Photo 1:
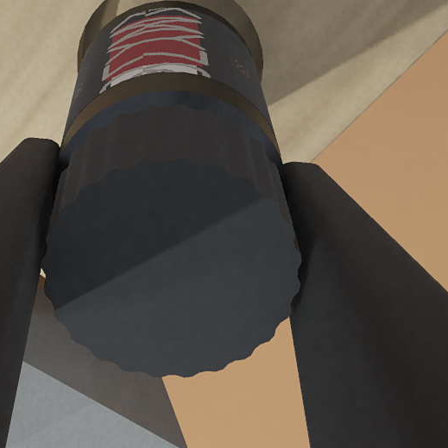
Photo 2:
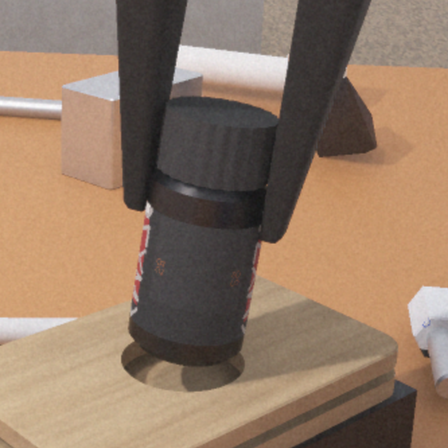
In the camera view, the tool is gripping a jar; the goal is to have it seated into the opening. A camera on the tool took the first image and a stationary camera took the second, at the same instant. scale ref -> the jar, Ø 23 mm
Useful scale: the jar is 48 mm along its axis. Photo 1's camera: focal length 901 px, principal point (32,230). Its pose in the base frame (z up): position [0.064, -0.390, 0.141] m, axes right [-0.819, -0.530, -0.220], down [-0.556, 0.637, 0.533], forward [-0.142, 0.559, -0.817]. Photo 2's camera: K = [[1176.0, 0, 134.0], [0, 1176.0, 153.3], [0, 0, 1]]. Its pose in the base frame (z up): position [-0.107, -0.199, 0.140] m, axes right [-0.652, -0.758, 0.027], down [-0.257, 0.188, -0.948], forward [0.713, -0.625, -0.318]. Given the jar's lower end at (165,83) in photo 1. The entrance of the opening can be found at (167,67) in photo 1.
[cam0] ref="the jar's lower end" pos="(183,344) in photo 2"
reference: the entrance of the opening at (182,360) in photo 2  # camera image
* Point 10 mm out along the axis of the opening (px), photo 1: (160,98)
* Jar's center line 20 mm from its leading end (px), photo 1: (166,143)
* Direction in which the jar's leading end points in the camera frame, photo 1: [0.12, -0.48, 0.87]
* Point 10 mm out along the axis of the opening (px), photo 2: (184,315)
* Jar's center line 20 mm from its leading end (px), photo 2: (199,251)
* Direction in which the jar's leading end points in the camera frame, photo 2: [-0.14, 0.95, 0.27]
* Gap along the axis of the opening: 4 mm
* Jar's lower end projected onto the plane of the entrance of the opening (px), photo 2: (182,361)
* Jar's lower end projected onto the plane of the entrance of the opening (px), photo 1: (168,72)
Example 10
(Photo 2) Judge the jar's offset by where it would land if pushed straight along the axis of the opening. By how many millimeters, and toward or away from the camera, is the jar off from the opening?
1 mm toward the camera.
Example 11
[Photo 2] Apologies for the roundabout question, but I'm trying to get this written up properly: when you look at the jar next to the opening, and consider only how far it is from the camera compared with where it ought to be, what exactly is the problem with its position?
It's too close to the camera
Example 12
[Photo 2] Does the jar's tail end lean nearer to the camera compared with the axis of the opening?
No
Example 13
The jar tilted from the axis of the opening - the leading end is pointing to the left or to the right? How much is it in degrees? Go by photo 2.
Left, 6°
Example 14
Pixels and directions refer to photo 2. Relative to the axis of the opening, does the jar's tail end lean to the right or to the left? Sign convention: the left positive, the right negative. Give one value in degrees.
-6
